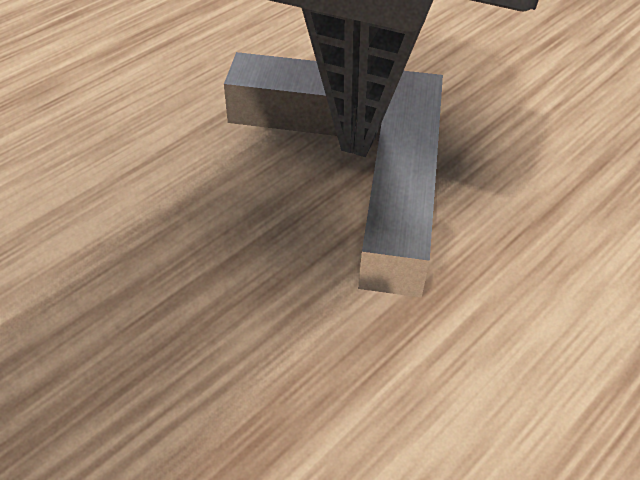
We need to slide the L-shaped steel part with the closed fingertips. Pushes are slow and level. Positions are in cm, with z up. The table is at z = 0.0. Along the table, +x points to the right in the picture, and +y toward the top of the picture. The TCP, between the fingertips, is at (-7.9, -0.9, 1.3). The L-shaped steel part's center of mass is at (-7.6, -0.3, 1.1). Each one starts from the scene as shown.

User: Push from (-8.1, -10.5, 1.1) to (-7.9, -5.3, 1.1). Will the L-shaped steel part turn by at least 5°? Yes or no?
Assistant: No

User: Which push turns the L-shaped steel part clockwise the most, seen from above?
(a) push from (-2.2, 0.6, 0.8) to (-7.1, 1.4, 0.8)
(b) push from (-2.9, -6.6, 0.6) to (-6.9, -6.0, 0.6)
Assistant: (b)

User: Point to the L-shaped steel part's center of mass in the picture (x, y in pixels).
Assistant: (363, 140)

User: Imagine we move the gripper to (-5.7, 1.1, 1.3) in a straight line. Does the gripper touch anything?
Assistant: Yes.

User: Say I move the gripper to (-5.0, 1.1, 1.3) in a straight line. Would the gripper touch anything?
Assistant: Yes.

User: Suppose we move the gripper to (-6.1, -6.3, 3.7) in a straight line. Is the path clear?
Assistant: No.
